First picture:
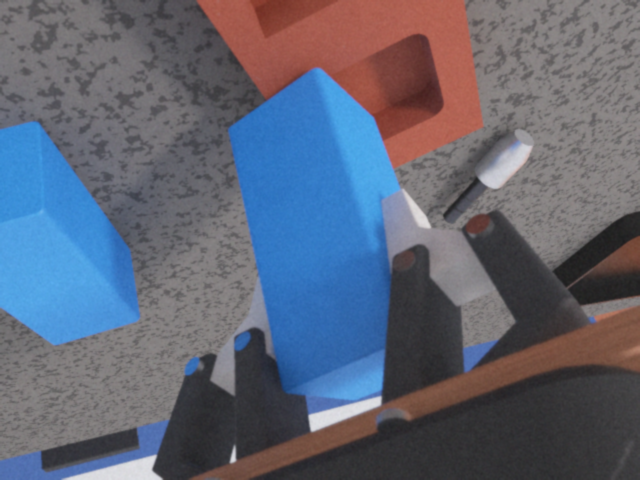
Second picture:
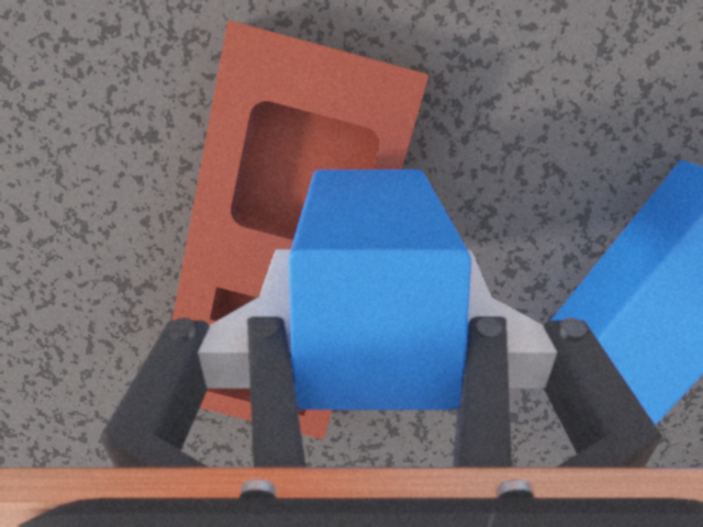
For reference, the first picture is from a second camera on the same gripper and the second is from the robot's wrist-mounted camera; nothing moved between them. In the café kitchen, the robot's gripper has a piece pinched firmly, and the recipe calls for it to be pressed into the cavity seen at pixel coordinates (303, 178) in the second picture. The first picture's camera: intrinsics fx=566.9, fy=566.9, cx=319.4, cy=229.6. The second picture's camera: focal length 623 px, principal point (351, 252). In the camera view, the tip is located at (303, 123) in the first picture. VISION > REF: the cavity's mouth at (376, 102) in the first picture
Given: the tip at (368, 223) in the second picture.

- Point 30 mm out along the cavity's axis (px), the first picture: (417, 188)
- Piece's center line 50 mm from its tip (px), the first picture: (352, 290)
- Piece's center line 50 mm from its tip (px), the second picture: (374, 290)
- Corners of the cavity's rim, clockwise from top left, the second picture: (253, 96), (383, 131), (350, 255), (227, 222)
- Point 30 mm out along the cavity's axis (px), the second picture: (286, 203)
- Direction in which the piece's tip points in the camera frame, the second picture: [0.00, -0.32, 0.95]
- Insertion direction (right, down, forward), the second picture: [0.06, -0.30, 0.95]
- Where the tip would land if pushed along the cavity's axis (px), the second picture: (368, 221)
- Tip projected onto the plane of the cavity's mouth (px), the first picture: (302, 120)

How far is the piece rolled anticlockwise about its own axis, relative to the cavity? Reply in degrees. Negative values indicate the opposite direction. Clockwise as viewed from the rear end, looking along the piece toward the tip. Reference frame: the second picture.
15

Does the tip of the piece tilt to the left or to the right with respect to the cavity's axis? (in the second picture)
Left

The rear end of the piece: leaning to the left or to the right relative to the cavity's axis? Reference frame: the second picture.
Right

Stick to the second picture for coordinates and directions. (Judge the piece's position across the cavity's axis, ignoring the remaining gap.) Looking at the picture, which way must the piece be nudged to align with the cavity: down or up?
Up

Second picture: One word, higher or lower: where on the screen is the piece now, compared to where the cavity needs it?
lower

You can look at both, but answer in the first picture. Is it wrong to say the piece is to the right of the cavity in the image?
Yes
